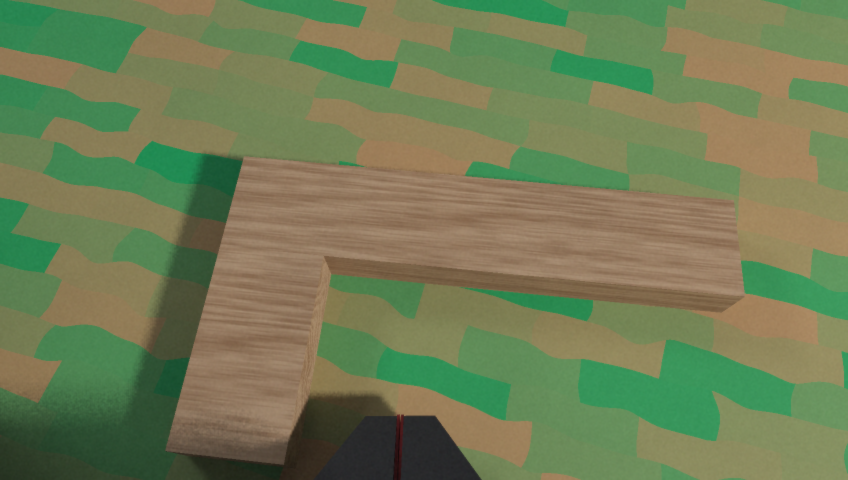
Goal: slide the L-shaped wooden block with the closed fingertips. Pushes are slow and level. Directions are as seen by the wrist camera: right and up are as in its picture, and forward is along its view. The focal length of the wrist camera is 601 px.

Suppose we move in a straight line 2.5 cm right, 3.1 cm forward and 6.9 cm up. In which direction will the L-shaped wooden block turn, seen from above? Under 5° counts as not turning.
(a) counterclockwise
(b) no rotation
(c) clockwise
a
